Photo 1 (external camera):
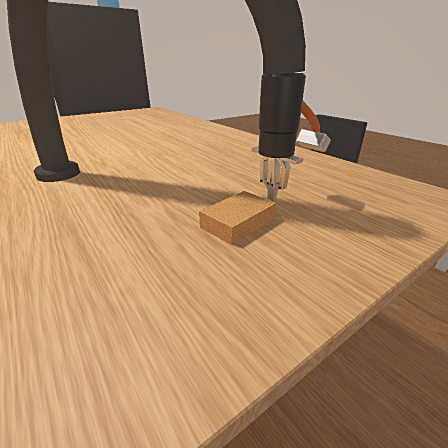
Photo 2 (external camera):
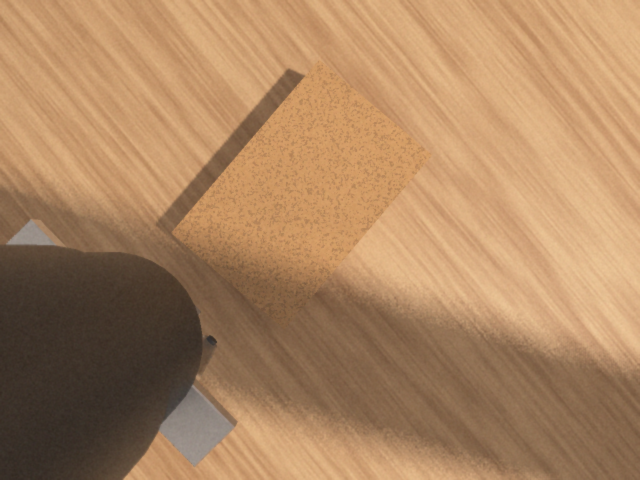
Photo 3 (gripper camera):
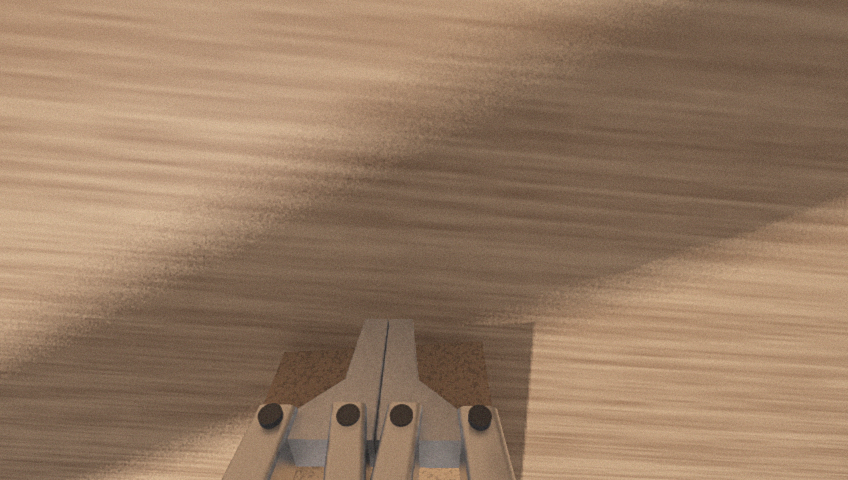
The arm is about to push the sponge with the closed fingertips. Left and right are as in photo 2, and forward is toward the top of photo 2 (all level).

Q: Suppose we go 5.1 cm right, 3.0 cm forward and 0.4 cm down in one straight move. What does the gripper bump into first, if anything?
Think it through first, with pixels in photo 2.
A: Path of the gripper's tip: [185, 309] to [292, 246]
Height above the table: 1.9 cm to 1.5 cm
After 2.1 cm, a finger hits the sponge at [209, 265].
Answer: The sponge
